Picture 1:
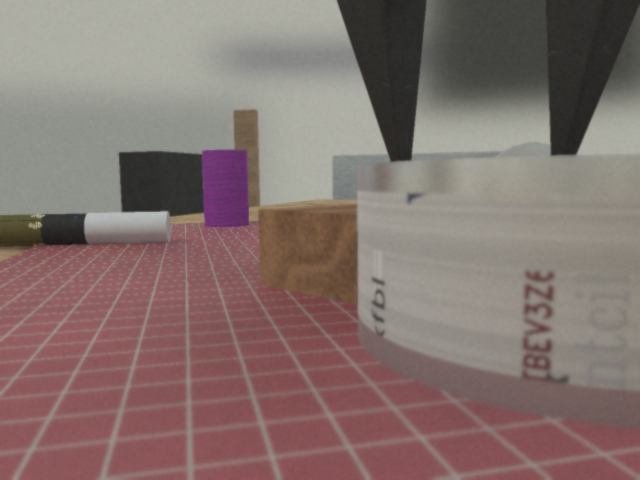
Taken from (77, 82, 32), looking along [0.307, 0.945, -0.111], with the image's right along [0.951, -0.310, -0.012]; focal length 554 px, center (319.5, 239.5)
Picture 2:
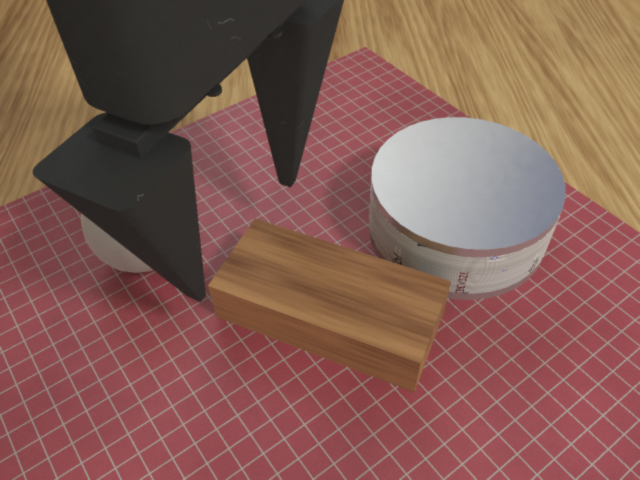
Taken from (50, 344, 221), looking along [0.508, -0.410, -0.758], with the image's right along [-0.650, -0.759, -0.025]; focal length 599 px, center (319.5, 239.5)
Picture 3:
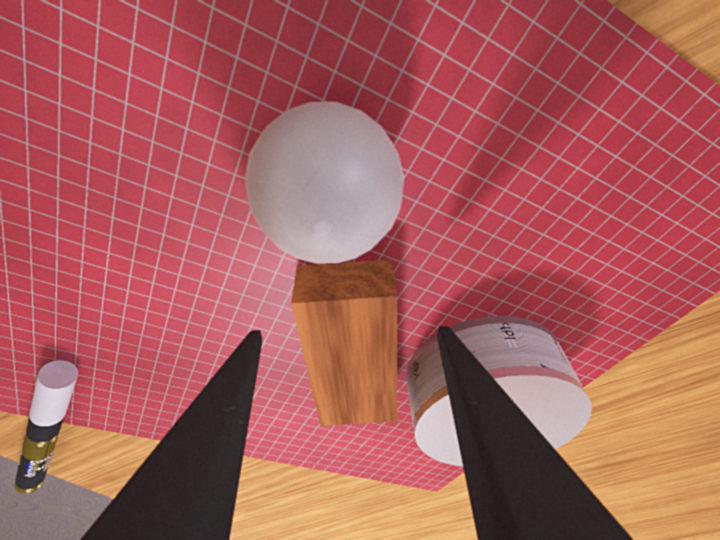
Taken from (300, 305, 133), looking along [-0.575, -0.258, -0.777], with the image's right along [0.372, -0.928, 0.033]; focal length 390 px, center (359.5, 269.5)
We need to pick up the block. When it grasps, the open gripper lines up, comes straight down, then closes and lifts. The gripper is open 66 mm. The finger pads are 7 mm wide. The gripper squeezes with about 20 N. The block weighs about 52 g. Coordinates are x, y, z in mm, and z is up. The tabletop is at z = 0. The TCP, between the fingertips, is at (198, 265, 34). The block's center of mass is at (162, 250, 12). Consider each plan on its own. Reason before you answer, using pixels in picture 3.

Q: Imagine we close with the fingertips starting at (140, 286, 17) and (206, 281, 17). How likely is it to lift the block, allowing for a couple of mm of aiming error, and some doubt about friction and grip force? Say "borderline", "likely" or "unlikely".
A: Open fingertips: (265, 371) and (318, 276)
Their height above the table: 17 mm
Way in: clear.
The fingers overlap it by 6 mm from their tips.
They meet a corner or a slope.
That's too steep for friction to hold.
Answer: unlikely

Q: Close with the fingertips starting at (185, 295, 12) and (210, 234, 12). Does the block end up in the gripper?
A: Open fingertips: (270, 294) and (427, 291)
Their height above the table: 12 mm
Way in: clear.
The fingers overlap it by 11 mm from their tips.
Width at the pads: 40 mm
Once gripped, the pads press on it head-on.
Weight: about 52 g
Center of mass: (352, 351), 39 mm horizontally from the middle of where it's gripped
The pads can hold that.
Answer: Yes.

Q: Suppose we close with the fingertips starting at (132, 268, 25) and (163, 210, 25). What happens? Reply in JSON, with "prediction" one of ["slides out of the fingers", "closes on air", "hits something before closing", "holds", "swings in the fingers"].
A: Open fingertips: (294, 402) and (429, 389)
Their height above the table: 25 mm
Way in: a finger hits the can at (439, 403).
Answer: {"prediction": "hits something before closing"}

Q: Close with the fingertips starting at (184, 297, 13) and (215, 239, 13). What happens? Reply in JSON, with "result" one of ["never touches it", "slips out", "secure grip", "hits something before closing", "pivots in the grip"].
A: Open fingertips: (264, 296) and (422, 279)
Their height above the table: 13 mm
Way in: clear.
The fingers overlap it by 11 mm from their tips.
Width at the pads: 40 mm
Once gripped, the pads press on it head-on.
Weight: about 52 g
Center of mass: (352, 351), 43 mm horizontally from the middle of where it's gripped
The pads can hold that.
Answer: {"result": "secure grip"}

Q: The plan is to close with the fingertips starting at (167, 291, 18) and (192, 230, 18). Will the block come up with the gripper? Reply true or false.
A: Open fingertips: (267, 335) and (419, 332)
Their height above the table: 18 mm
Way in: clear.
The fingers overlap it by 5 mm from their tips.
Width at the pads: 41 mm
Once gripped, the pads press on it about 5° from head-on.
Weight: about 52 g
Center of mass: (352, 351), 20 mm horizontally from the middle of where it's gripped
The pads can hold that.
Answer: true

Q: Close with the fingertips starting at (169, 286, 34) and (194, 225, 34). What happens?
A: Open fingertips: (275, 364) and (437, 360)
Their height above the table: 34 mm
Way in: clear.
Between the pads: nothing. They close 10 mm short of it.
Answer: The fingers miss it, and close on air.
